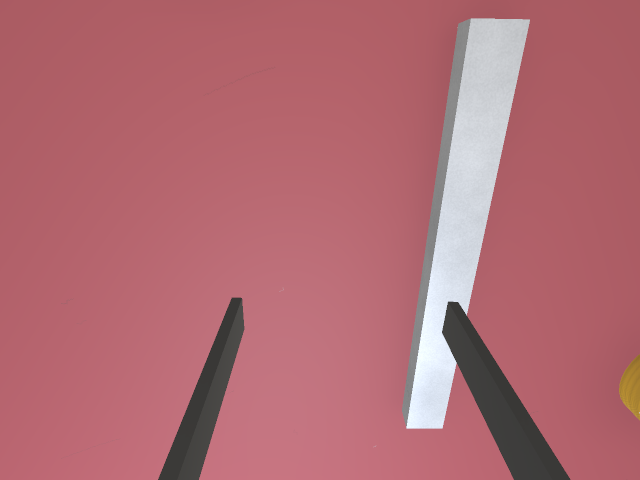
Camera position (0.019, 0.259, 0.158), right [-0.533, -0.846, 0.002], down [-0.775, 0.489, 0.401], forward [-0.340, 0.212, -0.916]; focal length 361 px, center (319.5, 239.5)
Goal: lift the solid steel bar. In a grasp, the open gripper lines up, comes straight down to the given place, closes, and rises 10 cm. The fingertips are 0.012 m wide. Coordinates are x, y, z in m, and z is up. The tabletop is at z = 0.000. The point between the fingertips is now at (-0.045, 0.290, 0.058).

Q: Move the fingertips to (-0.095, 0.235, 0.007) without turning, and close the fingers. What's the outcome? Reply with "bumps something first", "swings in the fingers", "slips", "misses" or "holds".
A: holds
